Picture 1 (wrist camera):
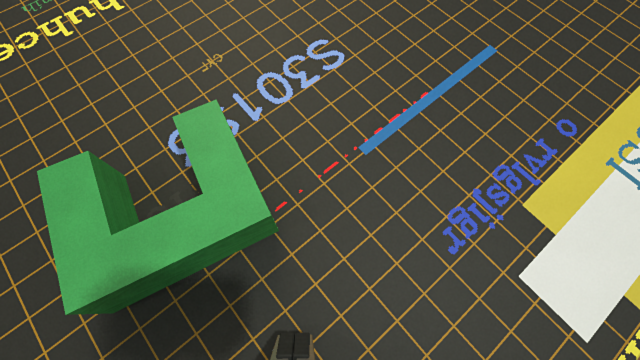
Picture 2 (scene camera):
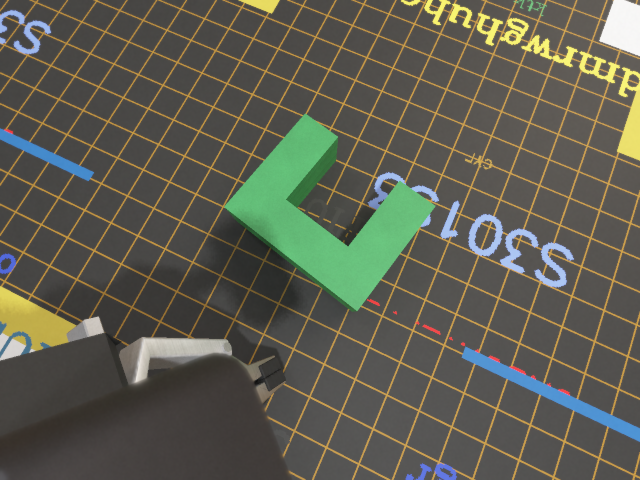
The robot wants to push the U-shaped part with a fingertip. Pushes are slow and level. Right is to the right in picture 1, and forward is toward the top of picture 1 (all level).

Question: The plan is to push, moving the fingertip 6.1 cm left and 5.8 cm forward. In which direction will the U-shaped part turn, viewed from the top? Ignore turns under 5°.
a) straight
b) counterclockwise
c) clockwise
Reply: a
